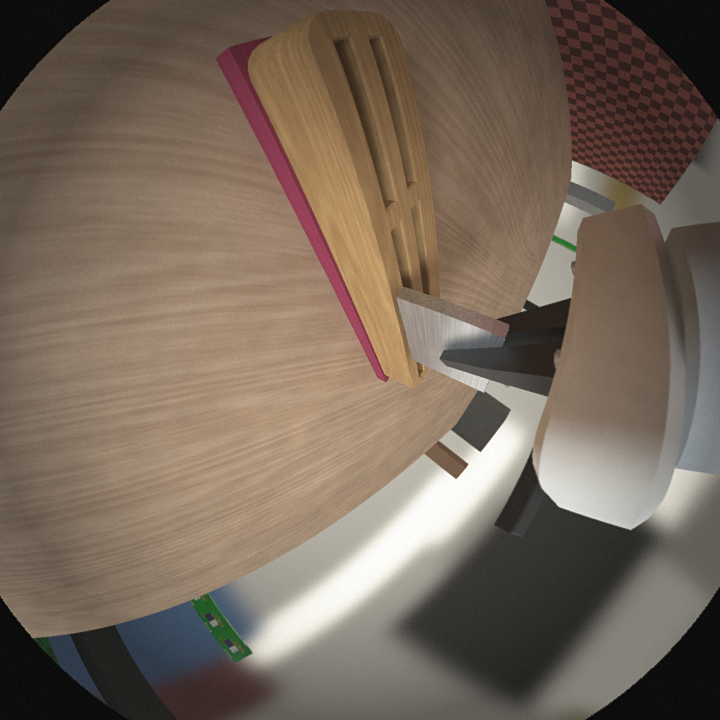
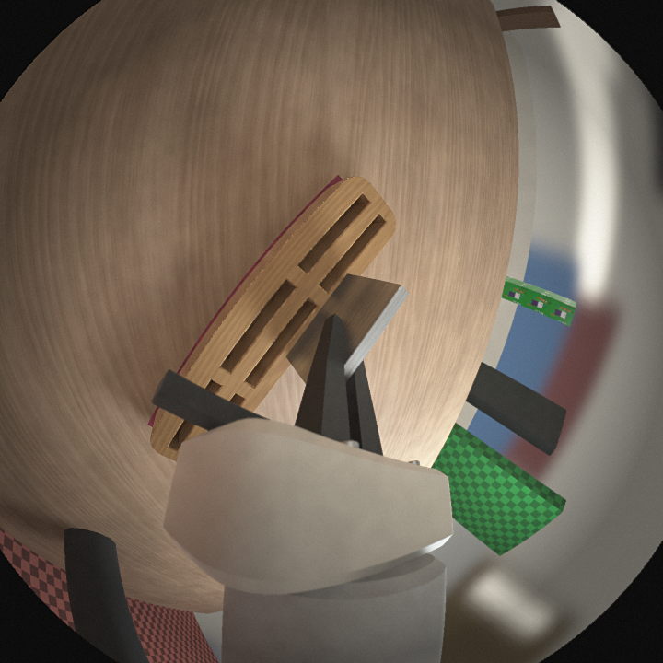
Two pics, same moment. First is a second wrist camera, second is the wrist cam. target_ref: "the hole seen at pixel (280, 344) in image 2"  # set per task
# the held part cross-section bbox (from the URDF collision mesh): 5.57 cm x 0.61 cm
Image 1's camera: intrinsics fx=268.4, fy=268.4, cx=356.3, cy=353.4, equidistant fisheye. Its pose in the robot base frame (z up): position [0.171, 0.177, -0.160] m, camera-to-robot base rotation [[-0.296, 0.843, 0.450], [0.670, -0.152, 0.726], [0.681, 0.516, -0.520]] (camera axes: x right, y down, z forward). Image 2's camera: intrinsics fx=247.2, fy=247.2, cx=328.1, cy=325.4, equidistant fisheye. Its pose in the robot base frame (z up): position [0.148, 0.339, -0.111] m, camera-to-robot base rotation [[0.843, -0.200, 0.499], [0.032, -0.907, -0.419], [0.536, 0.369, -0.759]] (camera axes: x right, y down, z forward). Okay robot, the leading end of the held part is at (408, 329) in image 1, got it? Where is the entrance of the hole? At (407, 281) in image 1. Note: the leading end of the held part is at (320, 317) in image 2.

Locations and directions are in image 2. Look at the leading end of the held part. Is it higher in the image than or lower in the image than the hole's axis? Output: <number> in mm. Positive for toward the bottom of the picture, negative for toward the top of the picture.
-12.3

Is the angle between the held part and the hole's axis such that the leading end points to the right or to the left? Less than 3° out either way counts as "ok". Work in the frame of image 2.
ok
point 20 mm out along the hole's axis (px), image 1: (451, 295)
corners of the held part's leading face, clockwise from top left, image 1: (403, 286), (417, 351), (412, 359), (395, 297)
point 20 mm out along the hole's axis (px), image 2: (291, 359)
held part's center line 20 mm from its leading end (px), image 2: (337, 328)
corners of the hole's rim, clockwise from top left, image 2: (308, 298), (317, 306), (254, 387), (244, 381)
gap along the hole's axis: 1.7 mm
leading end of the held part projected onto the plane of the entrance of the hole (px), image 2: (319, 316)
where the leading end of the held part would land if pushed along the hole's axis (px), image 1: (405, 328)

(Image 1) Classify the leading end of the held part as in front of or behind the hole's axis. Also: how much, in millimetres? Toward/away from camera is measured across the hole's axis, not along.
15.7 mm behind

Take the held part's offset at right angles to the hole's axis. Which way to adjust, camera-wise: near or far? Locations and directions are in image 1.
Near.

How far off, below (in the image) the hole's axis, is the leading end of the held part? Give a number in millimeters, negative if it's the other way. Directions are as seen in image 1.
20.3

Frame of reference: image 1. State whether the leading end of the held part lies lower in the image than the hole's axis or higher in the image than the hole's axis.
lower
